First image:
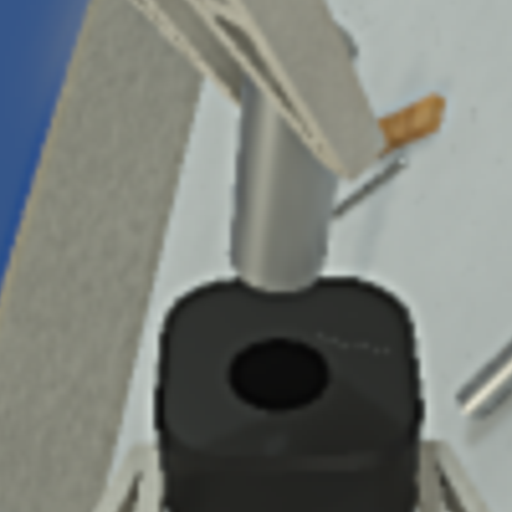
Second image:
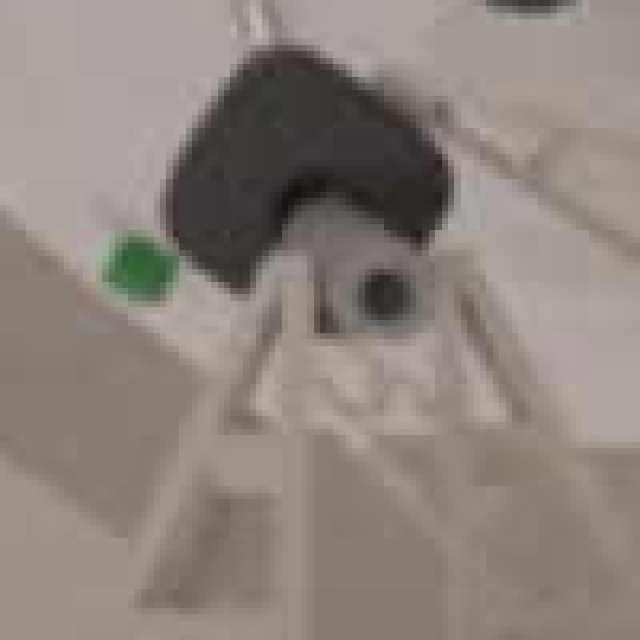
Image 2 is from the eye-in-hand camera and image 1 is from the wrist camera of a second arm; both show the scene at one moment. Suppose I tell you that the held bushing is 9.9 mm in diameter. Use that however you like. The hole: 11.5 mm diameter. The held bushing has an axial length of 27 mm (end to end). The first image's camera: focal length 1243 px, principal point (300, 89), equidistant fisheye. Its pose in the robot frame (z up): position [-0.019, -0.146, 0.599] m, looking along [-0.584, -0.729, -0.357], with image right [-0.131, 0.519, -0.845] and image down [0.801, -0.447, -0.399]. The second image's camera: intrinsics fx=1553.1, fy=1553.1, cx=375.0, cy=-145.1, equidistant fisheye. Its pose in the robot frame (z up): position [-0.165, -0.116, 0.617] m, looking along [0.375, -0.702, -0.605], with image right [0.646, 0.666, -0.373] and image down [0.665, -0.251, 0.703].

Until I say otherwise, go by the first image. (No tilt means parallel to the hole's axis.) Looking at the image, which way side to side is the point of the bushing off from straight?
Left
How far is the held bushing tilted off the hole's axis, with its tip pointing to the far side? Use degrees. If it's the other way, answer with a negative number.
7
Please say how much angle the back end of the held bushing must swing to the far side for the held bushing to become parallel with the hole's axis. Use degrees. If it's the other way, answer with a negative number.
7
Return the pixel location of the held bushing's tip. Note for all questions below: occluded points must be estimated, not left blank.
(277, 255)
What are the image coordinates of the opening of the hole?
(278, 374)
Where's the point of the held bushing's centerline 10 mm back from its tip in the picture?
(285, 185)
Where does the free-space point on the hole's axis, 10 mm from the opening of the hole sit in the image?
(277, 308)
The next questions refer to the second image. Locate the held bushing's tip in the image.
(326, 243)
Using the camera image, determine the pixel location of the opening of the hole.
(319, 217)
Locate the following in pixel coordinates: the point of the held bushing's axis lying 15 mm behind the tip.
(356, 270)
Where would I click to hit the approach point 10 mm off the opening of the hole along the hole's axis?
(323, 232)
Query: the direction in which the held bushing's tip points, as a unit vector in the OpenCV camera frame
[-0.23, 0.07, 0.97]
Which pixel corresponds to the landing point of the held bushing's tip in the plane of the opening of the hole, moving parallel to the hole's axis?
(319, 216)
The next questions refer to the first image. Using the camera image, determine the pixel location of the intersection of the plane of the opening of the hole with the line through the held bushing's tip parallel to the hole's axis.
(279, 373)
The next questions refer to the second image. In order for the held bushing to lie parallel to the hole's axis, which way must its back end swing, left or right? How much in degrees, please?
9° left
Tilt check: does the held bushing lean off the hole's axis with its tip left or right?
left
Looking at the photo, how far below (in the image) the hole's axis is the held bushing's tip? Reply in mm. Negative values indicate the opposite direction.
-0.1
